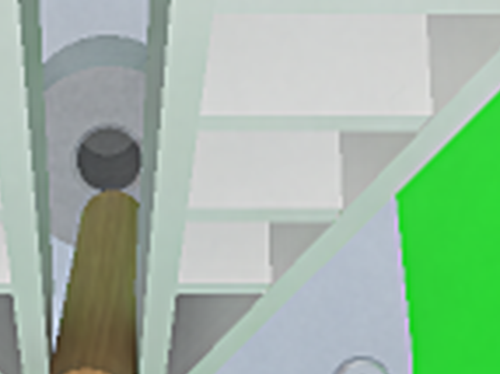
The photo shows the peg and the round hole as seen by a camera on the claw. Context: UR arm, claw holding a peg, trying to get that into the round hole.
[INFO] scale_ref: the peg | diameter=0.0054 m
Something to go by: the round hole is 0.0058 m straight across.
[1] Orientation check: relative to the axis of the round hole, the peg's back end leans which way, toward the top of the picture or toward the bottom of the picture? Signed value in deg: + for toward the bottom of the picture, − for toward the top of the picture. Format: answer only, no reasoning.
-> 0
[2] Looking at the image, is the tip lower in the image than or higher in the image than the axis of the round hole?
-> lower
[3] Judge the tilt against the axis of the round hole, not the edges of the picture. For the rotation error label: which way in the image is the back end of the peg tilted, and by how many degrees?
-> Left, 2°
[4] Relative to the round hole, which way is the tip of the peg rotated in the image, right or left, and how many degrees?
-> Right, 2 degrees
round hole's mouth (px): (109, 161)
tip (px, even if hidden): (113, 220)
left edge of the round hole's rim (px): (76, 161)
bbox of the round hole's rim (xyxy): [76, 129, 141, 193]
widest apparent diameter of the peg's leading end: 47 px
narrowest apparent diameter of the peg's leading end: 46 px
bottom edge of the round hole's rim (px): (109, 193)
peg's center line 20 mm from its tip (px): (104, 283)
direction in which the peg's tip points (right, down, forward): [0.04, -0.33, 0.94]
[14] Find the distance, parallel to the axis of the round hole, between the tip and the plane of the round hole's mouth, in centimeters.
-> Can't tell exactly when looking along the axis: probably 0.00 to 1.80 cm. A look from the side would help.
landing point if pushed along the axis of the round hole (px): (112, 190)
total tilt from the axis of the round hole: 2 degrees
